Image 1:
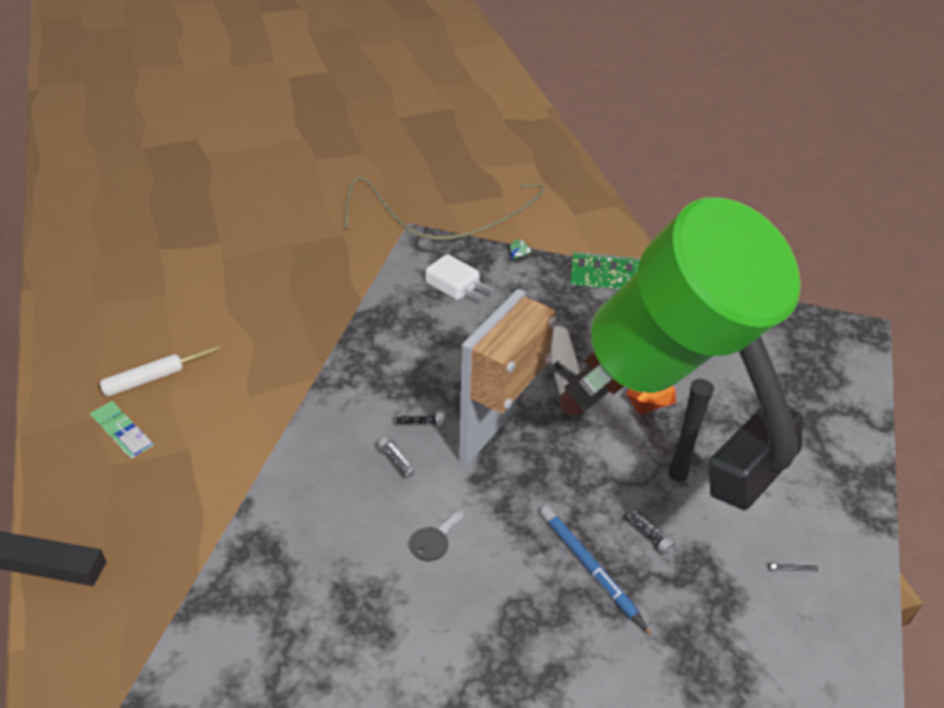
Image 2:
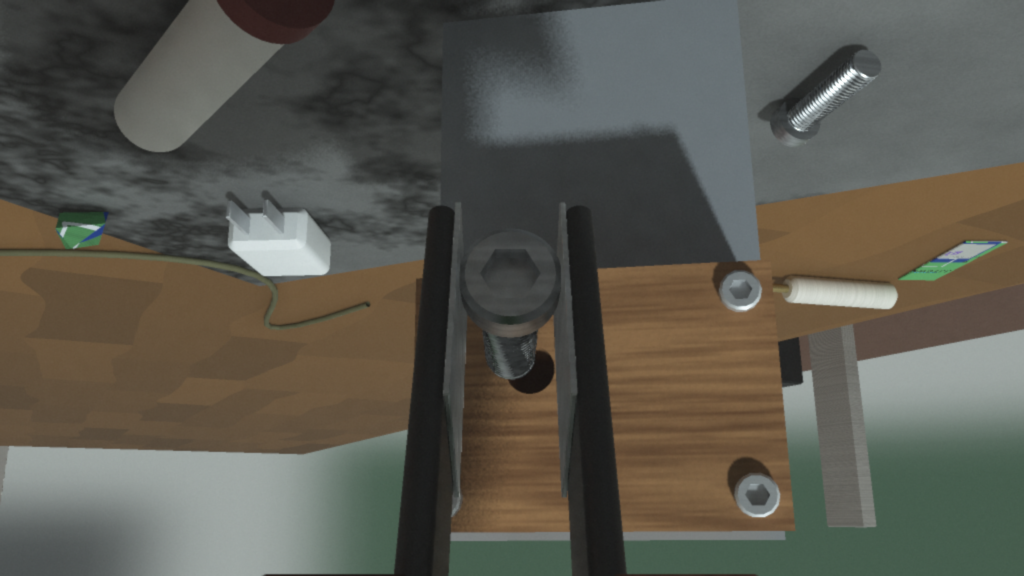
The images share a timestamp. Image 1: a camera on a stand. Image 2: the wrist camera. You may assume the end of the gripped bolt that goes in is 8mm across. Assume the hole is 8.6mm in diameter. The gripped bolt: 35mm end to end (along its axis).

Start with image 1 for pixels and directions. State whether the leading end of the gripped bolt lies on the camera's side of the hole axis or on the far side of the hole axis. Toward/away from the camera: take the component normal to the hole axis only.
Far side

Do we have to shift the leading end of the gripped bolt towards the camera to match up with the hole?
Yes

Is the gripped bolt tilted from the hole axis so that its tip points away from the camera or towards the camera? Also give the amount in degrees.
Away, 2°

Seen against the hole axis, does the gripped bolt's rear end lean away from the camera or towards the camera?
Towards

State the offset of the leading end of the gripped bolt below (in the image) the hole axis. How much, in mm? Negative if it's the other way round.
-1.0

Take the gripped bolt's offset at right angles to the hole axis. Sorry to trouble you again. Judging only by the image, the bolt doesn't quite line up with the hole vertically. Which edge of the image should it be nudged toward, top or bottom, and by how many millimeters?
Bottom, 1.0 mm
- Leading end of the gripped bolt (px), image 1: (554, 364)
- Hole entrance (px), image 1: (536, 358)
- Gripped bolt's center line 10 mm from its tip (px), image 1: (566, 373)
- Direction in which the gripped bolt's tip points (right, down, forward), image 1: [-0.72, -0.55, 0.41]
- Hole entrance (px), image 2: (530, 369)
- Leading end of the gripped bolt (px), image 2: (510, 355)
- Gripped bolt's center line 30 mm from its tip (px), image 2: (510, 288)
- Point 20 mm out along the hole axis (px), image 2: (511, 346)
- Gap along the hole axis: 12.7 mm
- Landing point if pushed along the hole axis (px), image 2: (522, 369)
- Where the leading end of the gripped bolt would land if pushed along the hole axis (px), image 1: (537, 357)
